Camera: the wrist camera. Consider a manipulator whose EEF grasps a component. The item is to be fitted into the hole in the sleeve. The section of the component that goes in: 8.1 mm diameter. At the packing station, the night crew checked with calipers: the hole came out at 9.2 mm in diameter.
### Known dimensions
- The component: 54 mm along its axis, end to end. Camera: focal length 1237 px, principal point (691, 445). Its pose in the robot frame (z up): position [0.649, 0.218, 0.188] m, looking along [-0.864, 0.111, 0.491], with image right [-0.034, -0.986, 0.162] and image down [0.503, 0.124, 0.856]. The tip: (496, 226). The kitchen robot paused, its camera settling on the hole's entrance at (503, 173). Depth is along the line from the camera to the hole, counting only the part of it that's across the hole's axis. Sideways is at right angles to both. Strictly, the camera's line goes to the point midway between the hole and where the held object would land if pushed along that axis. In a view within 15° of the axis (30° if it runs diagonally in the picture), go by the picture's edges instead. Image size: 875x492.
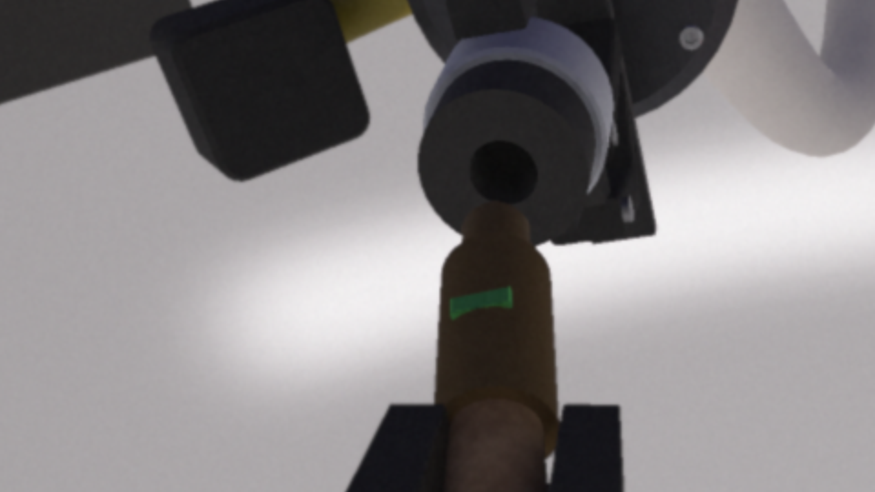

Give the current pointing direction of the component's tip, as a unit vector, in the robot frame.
[-0.96, 0.10, -0.27]
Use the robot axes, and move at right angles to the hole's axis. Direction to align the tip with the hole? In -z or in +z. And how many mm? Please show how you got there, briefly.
Move right ≈ -1.2 mm, along [-0.06, -0.86, 0.51]
Move away from the camera ≈ 2.5 mm, along [-0.09, 0.52, 0.85]
z: -1.2 × 0.51 + 2.5 × 0.85 = 1.5 mm
So: 1.5 mm +z
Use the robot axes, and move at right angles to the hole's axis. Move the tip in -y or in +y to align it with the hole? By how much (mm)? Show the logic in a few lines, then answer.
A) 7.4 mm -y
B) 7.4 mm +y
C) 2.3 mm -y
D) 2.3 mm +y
Move right ≈ -1.2 mm, along [-0.06, -0.86, 0.51]
Move away from the camera ≈ 2.5 mm, along [-0.09, 0.52, 0.85]
y: -1.2 × -0.86 + 2.5 × 0.52 = 2.3 mm
So: D
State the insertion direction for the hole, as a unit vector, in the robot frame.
[-0.99, 0.00, -0.11]
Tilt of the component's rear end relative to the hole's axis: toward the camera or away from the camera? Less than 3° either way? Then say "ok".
Away
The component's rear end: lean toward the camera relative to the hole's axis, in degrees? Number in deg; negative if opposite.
-5
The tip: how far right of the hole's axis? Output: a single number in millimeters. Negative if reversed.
1.2
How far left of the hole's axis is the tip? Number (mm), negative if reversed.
-1.2
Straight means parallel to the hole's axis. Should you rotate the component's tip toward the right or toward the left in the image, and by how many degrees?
Toward the right, 10°
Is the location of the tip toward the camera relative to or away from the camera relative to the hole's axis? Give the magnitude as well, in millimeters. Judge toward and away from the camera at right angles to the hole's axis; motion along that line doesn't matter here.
2.5 mm toward
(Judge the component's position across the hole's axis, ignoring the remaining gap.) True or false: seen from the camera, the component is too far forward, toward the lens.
True
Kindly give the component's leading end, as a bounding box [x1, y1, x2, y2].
[466, 201, 525, 250]
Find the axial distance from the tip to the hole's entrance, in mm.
19.7
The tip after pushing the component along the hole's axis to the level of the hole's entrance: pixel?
(517, 159)
